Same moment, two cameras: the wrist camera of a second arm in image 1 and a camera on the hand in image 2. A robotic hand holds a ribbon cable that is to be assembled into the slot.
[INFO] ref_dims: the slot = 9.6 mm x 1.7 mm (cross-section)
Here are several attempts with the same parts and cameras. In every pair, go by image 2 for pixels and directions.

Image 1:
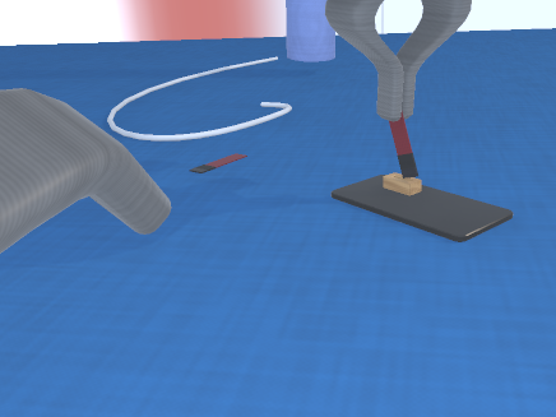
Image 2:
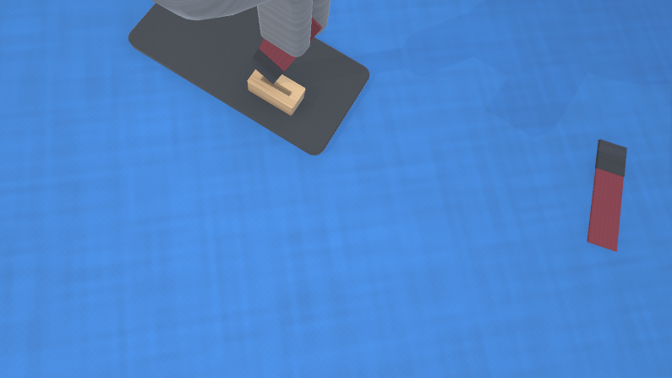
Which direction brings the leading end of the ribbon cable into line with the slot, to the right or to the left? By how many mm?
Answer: 4 mm right
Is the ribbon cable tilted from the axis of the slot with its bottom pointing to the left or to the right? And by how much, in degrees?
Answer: 16° left
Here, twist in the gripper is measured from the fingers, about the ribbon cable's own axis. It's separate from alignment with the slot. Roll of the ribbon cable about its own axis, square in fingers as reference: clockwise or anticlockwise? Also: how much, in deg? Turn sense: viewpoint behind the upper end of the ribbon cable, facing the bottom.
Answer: 0°
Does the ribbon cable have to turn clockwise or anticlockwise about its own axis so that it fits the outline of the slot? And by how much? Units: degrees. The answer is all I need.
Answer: 4° anticlockwise
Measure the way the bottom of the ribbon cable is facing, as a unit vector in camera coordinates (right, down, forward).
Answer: [-0.34, 0.09, 0.94]

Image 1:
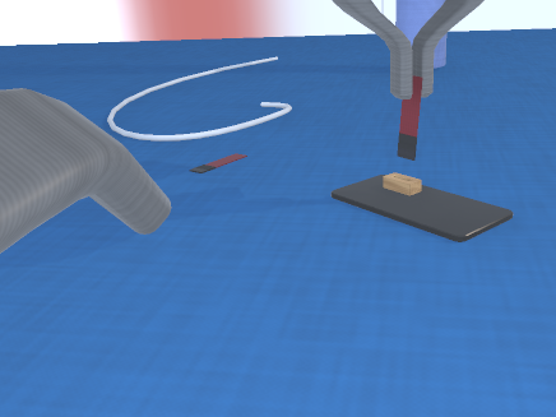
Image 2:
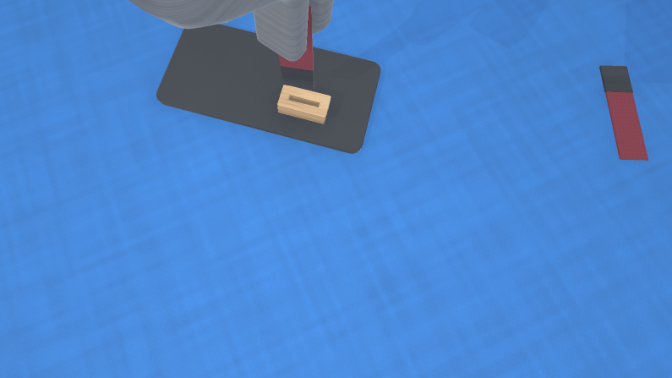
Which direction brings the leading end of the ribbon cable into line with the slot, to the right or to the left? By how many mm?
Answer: 2 mm right
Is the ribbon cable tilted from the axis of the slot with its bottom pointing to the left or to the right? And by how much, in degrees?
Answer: 4° right
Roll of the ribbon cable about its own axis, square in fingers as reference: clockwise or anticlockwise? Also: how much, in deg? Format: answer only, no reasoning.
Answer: 25° anticlockwise
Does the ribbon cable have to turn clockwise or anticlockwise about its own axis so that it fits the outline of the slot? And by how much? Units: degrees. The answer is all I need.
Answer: 4° clockwise
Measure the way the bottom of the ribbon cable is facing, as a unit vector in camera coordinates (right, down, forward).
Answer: [0.07, 0.23, 0.97]

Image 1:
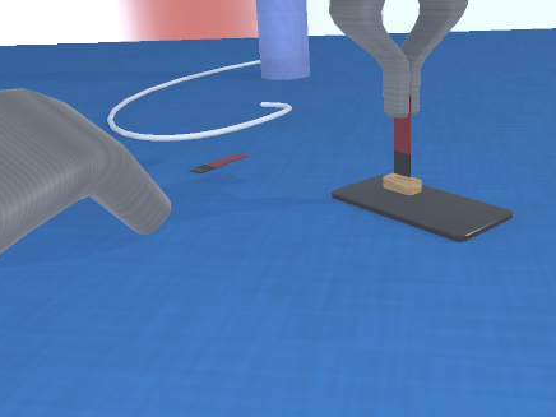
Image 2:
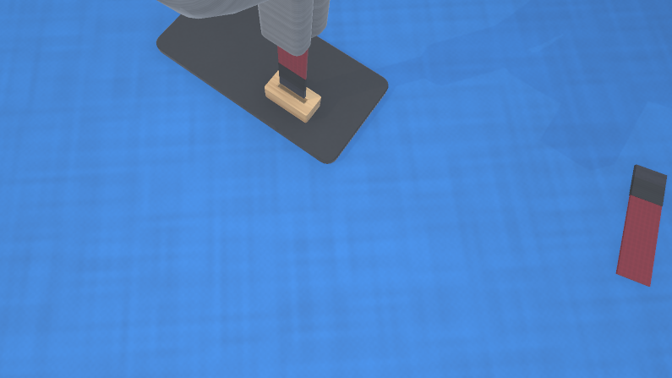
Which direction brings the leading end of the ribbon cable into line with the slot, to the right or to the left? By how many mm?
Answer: 0 mm
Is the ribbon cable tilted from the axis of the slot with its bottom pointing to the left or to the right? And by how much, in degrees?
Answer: 0°
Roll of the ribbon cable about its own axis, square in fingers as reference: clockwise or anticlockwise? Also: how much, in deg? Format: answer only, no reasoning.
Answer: 0°
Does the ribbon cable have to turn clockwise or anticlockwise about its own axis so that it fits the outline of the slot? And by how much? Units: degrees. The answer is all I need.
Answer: 0°
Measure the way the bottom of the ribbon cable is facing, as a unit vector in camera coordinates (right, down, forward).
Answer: [0.00, 0.27, 0.96]

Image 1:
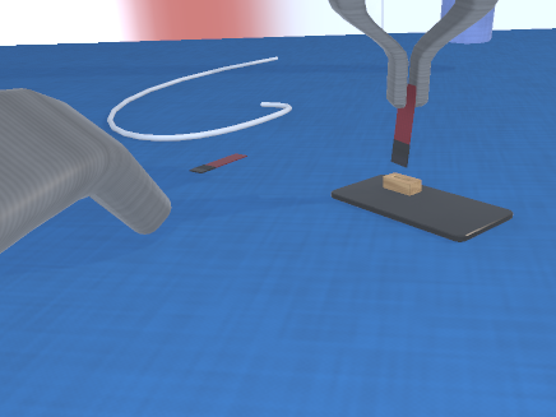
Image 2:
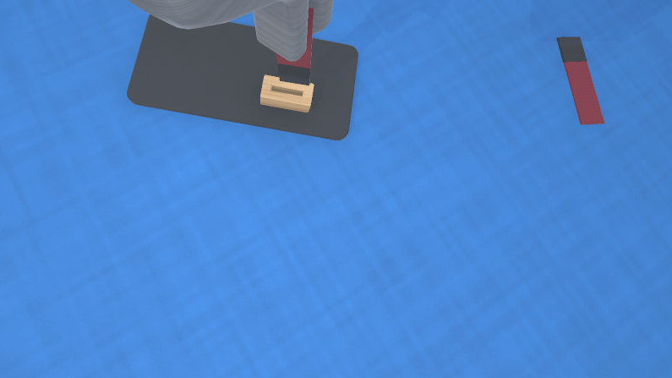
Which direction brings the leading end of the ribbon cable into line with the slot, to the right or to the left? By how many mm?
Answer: 2 mm left
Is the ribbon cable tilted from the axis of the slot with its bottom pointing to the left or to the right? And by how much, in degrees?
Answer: 6° right
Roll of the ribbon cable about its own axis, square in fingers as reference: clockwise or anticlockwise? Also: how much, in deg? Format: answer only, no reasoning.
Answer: 26° anticlockwise
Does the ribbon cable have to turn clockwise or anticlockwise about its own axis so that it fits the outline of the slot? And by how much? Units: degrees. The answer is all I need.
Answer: 1° anticlockwise
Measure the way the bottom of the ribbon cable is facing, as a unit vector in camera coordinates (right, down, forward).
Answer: [0.02, 0.19, 0.98]
